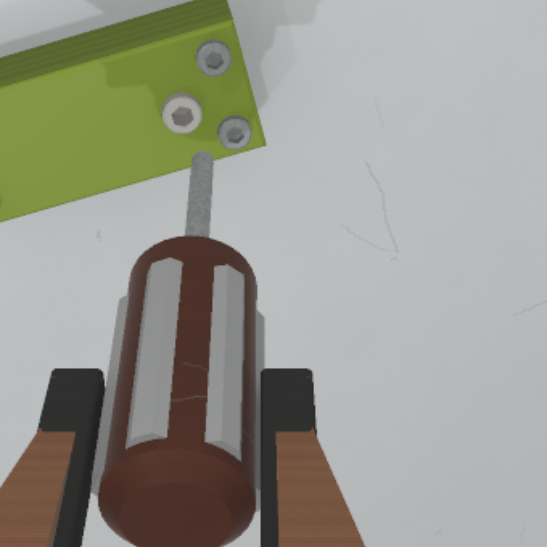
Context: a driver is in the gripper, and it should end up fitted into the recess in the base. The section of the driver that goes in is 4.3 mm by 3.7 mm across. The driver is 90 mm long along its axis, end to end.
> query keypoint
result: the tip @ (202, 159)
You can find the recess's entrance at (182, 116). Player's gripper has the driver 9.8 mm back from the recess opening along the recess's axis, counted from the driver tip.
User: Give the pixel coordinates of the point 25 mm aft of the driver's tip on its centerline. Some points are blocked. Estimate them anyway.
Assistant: (197, 234)

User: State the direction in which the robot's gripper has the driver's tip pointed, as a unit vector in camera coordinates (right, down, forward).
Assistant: [0.00, -0.67, 0.74]

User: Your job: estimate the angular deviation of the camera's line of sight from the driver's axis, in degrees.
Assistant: 31°

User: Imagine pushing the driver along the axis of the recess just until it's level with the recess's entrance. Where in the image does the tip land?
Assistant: (198, 135)

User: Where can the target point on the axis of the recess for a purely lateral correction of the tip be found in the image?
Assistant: (186, 139)

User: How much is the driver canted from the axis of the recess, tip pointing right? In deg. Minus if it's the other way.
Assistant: 8

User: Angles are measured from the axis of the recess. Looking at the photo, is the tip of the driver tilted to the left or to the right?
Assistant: To the right.

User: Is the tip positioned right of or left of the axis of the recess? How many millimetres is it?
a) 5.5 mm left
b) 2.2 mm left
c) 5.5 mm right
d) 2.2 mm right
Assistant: d

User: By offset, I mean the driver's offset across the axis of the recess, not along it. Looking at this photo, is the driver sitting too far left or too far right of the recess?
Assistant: It's sitting too far right.

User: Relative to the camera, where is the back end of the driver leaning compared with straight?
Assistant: Away from the camera

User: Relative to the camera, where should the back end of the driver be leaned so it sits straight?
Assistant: Toward the camera

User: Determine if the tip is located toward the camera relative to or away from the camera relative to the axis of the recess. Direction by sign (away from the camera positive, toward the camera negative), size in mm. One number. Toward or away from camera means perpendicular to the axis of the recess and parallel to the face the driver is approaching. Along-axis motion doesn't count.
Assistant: 4.6

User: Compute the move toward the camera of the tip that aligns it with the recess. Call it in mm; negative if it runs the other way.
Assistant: 4.6

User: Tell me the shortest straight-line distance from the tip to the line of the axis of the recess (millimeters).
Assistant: 5.1 mm
